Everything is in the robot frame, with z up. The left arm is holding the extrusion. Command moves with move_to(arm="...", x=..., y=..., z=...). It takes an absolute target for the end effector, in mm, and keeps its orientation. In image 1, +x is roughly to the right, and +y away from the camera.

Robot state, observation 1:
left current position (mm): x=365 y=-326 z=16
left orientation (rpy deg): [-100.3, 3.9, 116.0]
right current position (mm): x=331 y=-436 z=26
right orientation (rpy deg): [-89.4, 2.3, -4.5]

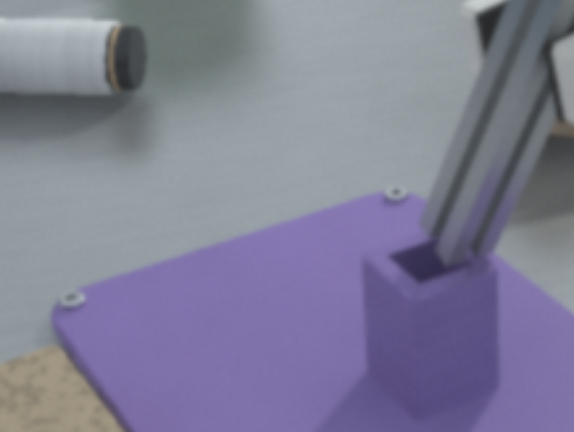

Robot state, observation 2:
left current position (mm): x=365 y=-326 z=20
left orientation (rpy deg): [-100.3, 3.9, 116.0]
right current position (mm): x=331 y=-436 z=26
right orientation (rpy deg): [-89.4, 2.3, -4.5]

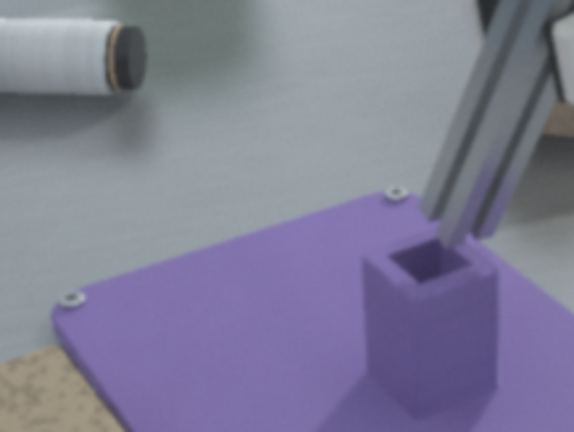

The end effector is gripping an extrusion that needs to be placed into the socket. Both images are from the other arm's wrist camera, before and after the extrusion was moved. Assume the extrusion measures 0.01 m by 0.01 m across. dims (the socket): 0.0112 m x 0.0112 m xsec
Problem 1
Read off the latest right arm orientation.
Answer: [-89.4, 2.3, -4.5]

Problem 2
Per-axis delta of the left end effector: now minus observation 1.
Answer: x=0 y=0 z=4

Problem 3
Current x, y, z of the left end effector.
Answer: x=365 y=-326 z=20
